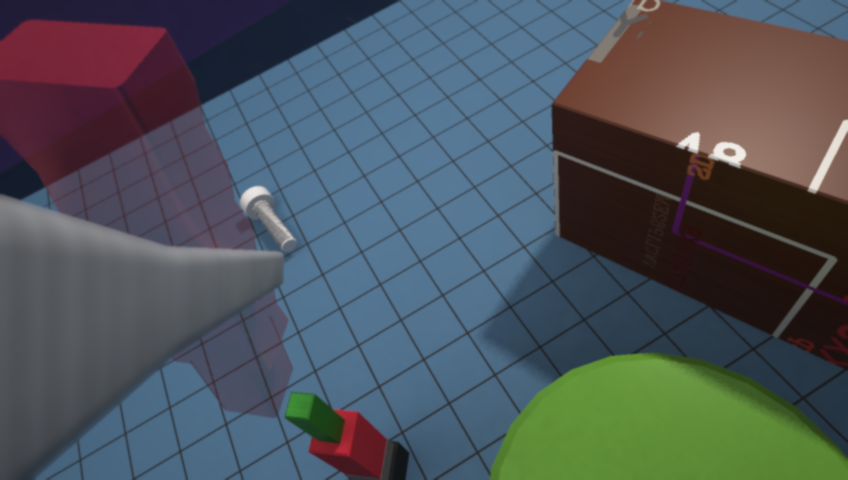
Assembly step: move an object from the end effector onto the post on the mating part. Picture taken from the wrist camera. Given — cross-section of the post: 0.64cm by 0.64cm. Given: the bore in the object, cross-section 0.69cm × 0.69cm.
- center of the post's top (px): (298, 405)
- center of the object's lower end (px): (259, 388)
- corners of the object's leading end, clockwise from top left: (243, 359), (294, 366), (277, 419), (223, 410)
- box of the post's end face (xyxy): [285, 393, 312, 417]
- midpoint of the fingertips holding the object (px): (204, 266)
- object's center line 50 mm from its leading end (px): (173, 235)
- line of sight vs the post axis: 29°
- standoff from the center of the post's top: 21.4 mm
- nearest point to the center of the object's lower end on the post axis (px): (260, 375)

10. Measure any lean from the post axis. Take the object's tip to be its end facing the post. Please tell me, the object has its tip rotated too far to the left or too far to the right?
Too far to the left.

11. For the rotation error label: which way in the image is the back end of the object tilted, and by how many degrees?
Right, 11°

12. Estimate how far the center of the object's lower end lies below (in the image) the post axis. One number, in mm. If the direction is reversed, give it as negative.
2.8

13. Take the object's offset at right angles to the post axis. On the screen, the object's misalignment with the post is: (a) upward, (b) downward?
(b) downward

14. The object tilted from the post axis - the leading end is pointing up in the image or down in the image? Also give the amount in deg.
down, 6°
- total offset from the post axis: 2.8 mm
